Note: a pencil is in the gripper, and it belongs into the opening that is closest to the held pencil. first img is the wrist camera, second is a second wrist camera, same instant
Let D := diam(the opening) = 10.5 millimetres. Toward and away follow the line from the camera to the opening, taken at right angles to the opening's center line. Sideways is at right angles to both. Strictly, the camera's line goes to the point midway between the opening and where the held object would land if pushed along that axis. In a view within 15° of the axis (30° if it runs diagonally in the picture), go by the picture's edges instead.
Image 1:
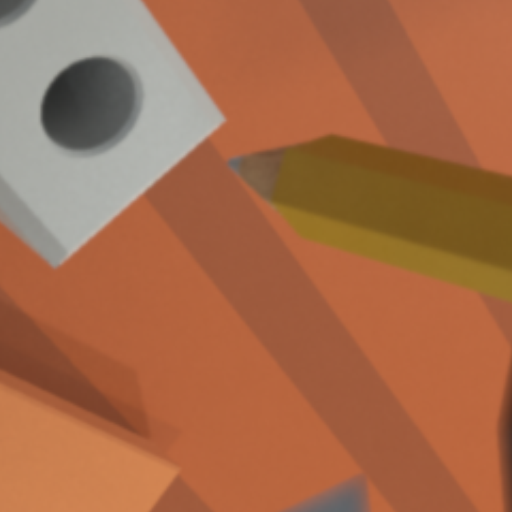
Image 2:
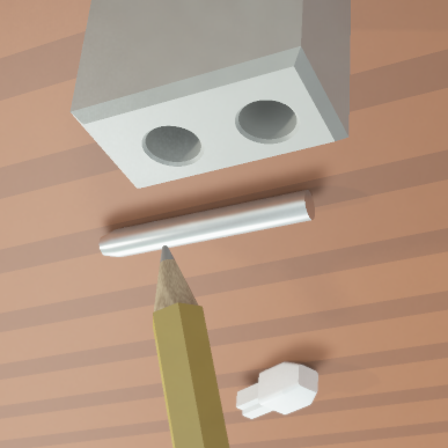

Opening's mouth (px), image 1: (91, 106)
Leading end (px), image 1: (231, 162)
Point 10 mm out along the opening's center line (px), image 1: (141, 143)
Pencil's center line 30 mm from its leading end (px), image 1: (420, 213)
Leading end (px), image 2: (164, 246)
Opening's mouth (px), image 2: (173, 146)
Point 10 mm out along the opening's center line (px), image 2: (167, 190)
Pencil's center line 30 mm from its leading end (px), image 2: (192, 398)
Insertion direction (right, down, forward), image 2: [0.06, -0.89, 0.46]
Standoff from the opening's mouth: 19.3 mm
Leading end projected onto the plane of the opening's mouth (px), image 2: (175, 161)
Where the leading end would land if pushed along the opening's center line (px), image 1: (130, 91)
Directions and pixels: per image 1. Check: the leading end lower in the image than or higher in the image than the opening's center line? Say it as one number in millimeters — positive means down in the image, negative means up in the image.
-3.6
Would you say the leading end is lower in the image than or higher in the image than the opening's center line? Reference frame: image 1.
Higher
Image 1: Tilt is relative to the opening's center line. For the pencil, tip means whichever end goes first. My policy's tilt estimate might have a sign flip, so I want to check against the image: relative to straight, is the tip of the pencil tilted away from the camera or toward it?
The tip is tilted away from the camera.
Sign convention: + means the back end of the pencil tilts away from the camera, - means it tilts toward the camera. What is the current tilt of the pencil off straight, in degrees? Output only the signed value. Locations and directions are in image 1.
-10
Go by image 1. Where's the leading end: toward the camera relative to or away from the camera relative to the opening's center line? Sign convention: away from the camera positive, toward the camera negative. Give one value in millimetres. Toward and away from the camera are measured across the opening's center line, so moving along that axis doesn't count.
2.7
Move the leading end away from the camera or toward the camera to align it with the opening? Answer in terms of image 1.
Toward
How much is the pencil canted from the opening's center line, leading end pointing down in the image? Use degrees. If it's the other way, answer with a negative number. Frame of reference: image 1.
11
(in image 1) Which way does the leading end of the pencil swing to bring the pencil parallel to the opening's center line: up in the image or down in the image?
Up
